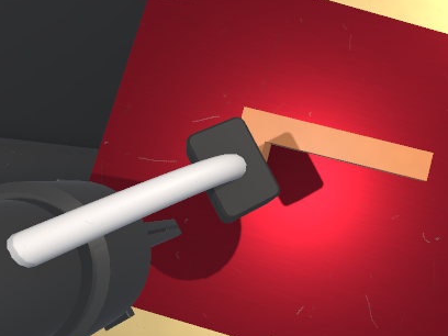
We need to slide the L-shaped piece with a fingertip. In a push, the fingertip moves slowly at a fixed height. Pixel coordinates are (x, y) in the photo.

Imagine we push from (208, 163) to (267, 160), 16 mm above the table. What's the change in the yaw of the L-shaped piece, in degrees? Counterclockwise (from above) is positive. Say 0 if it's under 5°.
0
